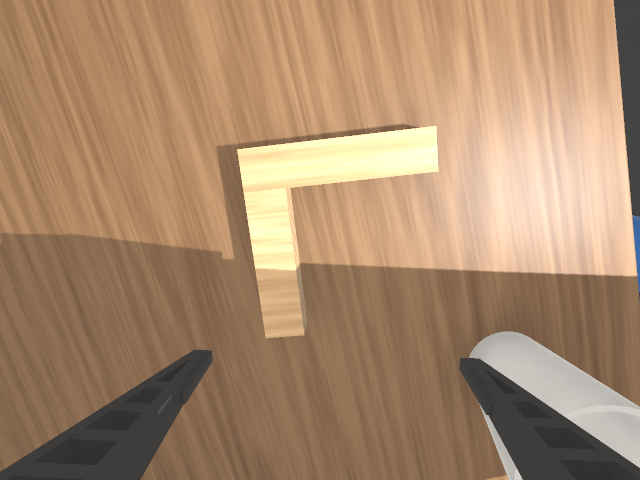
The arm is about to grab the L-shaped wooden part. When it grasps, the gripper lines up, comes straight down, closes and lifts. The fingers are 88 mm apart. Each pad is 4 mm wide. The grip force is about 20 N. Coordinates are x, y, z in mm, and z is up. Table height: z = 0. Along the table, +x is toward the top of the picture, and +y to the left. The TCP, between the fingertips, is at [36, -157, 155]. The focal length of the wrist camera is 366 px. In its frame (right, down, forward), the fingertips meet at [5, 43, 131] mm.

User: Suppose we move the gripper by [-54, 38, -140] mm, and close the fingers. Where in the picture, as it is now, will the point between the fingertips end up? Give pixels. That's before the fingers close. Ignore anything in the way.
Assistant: [286, 327]

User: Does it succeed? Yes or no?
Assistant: Yes

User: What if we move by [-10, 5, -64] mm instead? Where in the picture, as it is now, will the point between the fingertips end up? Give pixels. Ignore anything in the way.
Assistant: [325, 313]

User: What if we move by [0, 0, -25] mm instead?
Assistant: [334, 328]

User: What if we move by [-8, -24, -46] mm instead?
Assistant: [384, 326]

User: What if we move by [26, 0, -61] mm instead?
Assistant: [335, 249]

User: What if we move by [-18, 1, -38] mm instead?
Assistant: [332, 351]

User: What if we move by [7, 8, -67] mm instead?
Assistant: [320, 281]

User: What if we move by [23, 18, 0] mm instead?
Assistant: [283, 297]
